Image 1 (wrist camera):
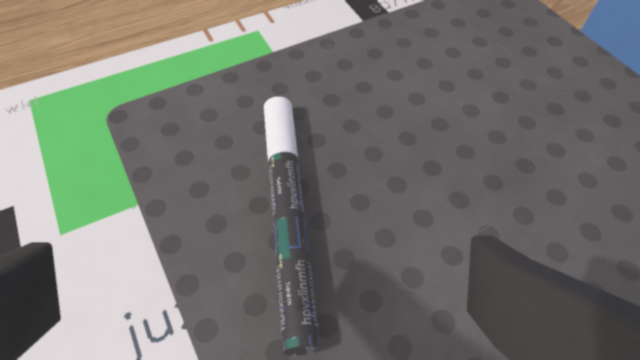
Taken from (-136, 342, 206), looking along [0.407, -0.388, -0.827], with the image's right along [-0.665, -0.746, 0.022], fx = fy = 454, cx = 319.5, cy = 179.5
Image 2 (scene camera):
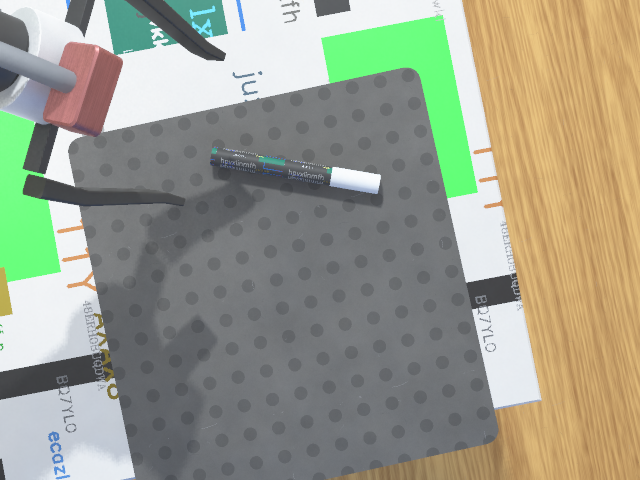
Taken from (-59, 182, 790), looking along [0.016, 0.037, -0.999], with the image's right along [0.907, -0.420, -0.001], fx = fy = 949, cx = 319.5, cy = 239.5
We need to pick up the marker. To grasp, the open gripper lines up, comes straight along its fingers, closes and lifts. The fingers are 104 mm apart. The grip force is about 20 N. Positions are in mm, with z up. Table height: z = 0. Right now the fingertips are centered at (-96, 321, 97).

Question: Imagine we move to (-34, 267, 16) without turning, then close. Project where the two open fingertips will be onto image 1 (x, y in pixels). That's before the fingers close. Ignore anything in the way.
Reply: (183, 186) and (390, 183)

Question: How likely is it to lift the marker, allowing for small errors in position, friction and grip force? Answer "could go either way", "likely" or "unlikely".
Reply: likely
